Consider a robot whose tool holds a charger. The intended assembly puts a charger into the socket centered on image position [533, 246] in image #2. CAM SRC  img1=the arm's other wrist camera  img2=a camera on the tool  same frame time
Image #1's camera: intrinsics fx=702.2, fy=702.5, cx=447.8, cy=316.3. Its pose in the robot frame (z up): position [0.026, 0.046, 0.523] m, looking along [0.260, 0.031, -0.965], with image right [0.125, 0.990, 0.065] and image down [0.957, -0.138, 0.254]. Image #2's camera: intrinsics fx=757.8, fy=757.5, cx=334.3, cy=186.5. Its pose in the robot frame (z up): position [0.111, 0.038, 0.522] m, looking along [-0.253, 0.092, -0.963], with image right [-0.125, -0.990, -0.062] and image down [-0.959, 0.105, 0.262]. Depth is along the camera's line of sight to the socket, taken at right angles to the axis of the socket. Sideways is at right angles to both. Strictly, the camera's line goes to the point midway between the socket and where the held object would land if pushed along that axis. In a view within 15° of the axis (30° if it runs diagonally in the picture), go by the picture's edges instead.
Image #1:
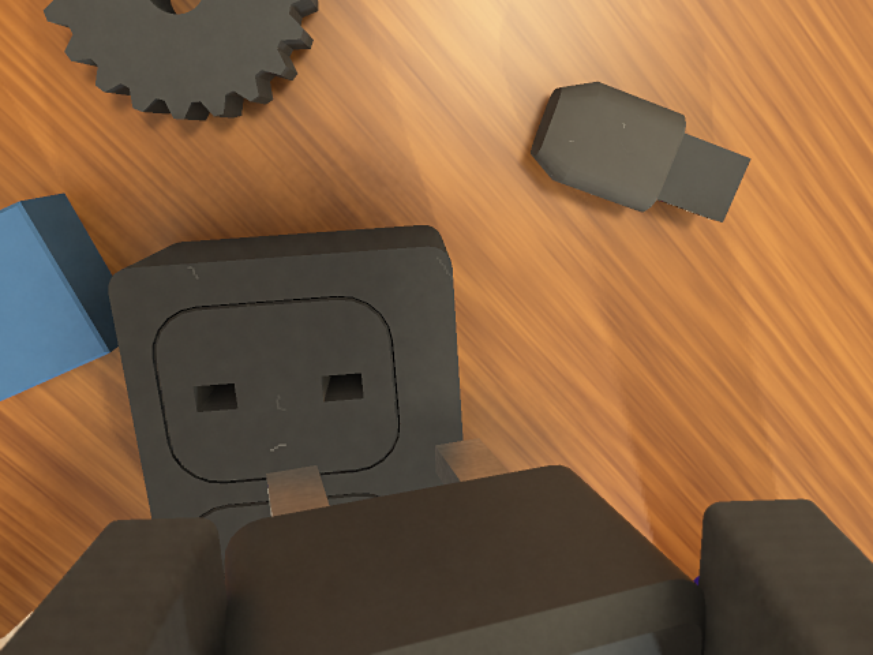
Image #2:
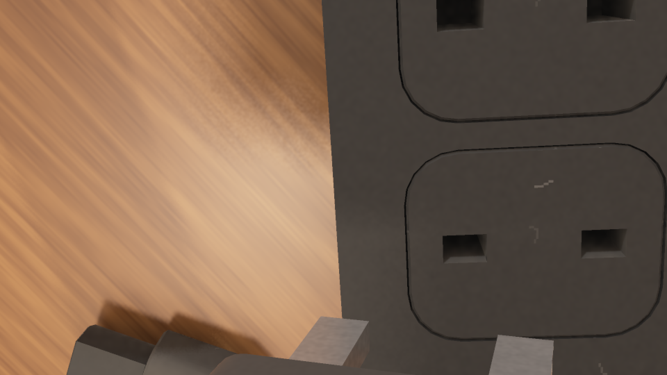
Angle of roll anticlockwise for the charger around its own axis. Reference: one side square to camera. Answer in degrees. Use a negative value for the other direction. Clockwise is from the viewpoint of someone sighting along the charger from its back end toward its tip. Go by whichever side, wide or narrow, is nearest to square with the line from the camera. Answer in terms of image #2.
19
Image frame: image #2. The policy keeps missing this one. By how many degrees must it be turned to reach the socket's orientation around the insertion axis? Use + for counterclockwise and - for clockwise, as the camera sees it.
2°
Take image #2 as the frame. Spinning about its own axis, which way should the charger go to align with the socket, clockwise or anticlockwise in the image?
It should go anticlockwise.
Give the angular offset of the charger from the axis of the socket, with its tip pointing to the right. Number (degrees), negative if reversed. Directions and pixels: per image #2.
13
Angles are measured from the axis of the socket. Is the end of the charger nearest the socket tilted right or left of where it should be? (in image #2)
right
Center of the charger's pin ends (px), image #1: (377, 467)
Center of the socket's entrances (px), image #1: (279, 392)
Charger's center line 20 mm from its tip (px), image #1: (417, 547)
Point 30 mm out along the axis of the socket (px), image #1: (241, 473)
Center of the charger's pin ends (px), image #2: (432, 341)
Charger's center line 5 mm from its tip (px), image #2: (424, 360)
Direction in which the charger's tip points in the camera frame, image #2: [0.30, -0.27, 0.92]
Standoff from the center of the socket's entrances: 32.0 mm
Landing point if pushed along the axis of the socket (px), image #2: (420, 251)
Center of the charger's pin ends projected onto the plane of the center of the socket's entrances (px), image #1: (383, 383)
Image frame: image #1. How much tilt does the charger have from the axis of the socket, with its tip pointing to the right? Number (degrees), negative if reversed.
-13
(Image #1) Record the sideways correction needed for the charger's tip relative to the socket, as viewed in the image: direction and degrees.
Right, 13°
